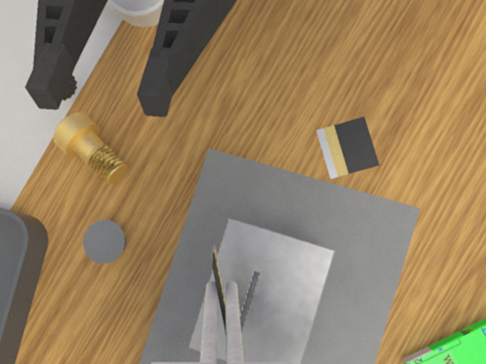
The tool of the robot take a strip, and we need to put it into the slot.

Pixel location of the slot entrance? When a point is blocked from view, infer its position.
(245, 309)
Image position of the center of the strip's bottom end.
(221, 280)
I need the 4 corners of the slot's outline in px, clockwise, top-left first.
(254, 271), (259, 273), (236, 346), (231, 345)
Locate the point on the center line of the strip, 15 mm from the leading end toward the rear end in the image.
(221, 295)
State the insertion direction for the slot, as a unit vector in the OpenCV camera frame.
[0.17, 0.12, 0.98]
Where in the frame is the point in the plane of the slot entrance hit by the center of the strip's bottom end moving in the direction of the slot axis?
(224, 280)
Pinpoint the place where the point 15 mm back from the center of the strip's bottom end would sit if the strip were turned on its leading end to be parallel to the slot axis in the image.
(213, 281)
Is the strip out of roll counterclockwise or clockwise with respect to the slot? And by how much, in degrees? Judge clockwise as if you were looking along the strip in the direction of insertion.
27 degrees counterclockwise
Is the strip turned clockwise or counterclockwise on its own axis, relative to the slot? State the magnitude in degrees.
27 degrees counterclockwise
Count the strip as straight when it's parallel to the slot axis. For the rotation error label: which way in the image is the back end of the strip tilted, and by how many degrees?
Right, 9°
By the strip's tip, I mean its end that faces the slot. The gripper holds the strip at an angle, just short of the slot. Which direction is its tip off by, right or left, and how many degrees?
Left, 9 degrees
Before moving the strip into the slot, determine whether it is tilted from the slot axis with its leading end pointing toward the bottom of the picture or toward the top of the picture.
up
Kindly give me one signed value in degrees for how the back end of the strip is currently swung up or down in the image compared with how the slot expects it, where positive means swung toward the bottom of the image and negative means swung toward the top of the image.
+18°
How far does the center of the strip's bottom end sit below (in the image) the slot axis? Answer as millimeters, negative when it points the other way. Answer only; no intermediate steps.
-11
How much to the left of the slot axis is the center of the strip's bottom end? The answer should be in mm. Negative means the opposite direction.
8
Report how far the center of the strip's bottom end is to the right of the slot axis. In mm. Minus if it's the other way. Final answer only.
-8
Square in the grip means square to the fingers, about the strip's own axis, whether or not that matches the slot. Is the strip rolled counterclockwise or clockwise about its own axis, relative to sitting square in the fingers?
counterclockwise
